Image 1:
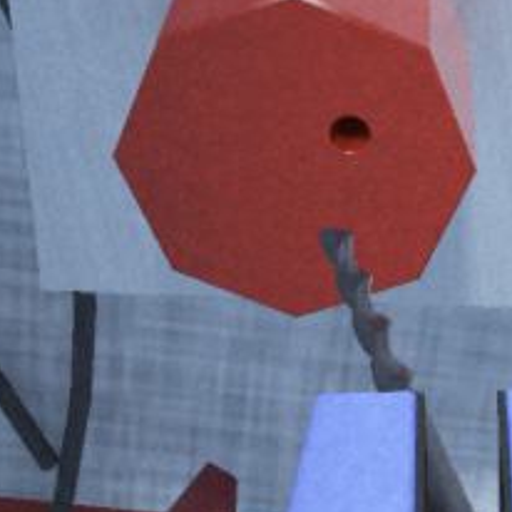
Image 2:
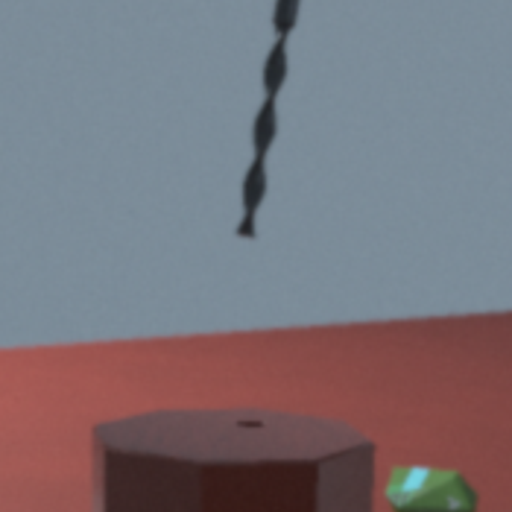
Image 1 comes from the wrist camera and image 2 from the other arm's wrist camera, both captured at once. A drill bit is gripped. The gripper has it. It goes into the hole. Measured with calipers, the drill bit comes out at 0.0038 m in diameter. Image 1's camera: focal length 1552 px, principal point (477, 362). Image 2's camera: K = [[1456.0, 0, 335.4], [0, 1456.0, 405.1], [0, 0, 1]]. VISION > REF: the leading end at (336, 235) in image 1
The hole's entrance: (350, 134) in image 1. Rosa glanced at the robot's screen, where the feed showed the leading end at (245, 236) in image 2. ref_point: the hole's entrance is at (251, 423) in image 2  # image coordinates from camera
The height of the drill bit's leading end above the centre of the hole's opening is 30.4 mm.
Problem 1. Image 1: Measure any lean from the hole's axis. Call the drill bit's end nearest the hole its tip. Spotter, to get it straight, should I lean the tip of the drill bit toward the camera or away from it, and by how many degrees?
Toward the camera, 4°
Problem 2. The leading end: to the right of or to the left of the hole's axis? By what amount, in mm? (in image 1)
left, 0.4 mm
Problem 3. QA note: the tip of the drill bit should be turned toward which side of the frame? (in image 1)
Right
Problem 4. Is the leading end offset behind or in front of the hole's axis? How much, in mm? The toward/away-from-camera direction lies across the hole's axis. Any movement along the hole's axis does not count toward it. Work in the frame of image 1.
in front, 2.7 mm
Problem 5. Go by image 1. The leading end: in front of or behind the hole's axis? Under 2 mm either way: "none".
in front
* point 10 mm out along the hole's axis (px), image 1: (346, 171)
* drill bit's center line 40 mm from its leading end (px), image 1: (418, 437)
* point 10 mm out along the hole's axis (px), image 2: (252, 363)
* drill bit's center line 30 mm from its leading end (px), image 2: (278, 53)
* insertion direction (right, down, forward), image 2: [-0.03, 0.98, 0.17]
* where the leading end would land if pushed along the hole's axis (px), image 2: (241, 421)
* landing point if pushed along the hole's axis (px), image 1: (348, 114)
